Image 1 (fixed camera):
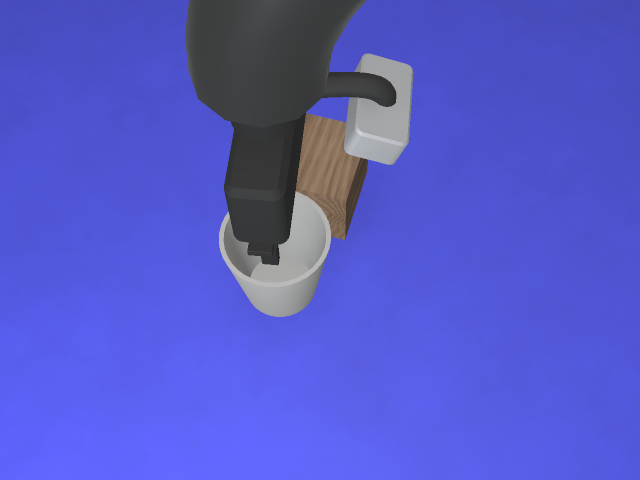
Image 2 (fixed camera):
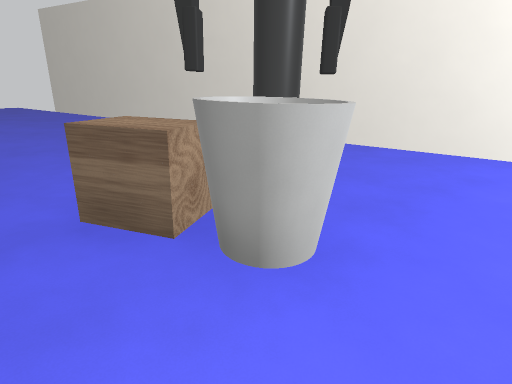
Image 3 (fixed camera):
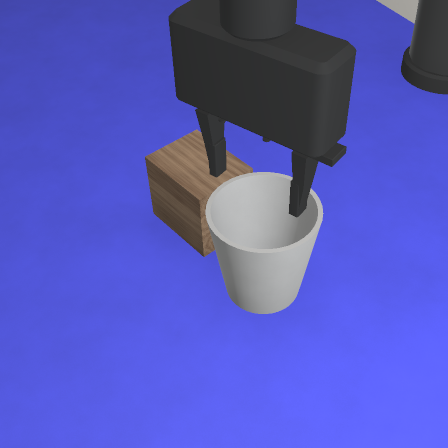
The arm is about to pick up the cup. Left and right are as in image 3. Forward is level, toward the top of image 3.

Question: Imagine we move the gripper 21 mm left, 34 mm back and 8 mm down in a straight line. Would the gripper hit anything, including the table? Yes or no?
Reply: No
